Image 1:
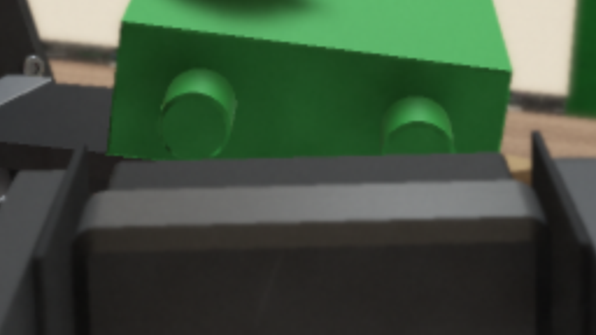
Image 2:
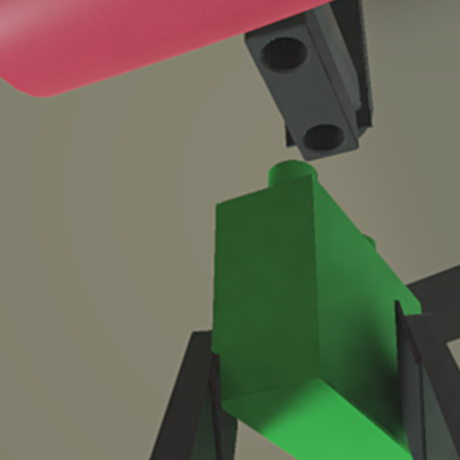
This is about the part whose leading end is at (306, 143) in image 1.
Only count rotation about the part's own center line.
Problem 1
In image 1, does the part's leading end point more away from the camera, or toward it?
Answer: Toward

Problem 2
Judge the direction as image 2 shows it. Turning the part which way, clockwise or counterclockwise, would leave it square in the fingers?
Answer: Clockwise

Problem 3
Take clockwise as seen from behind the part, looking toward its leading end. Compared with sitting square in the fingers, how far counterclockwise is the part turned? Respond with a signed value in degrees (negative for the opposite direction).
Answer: 24
